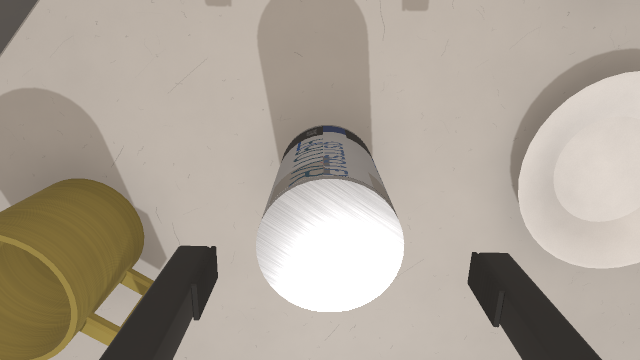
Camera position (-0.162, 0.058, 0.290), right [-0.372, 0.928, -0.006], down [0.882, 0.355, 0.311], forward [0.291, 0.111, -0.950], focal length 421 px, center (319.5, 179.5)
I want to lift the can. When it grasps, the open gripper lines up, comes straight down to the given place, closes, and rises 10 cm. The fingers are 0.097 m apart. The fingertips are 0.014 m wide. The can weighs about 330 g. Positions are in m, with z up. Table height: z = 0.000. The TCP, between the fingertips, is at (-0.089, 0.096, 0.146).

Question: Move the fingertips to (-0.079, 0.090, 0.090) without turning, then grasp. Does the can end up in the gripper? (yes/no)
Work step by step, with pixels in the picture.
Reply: Open fingertips: (226, 219) and (414, 223)
Their height above the table: 0.090 m
Way in: clear.
The fingers overlap it by 0.032 m from their tips.
Width at the pads: 0.065 m
Once gripped, the pads press on it head-on.
Weight: about 330 g
Center of mass: (328, 200), 0.001 m horizontally from the middle of where it's gripped
The pads can hold that.
Answer: yes

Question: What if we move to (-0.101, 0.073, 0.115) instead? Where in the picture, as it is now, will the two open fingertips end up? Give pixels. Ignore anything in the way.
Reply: (194, 186) and (413, 191)

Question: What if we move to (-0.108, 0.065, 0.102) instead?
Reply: (189, 157) and (398, 162)

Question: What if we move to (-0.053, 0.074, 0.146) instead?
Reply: (139, 316) and (379, 322)

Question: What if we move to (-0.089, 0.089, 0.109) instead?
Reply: (223, 216) and (430, 221)

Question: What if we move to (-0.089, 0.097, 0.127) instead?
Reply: (231, 240) and (456, 245)

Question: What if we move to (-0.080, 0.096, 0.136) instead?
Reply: (216, 267) and (450, 273)

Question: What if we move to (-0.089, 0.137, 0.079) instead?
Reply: (318, 225) and (494, 229)

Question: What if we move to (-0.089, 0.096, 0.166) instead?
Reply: (203, 290) and (488, 297)
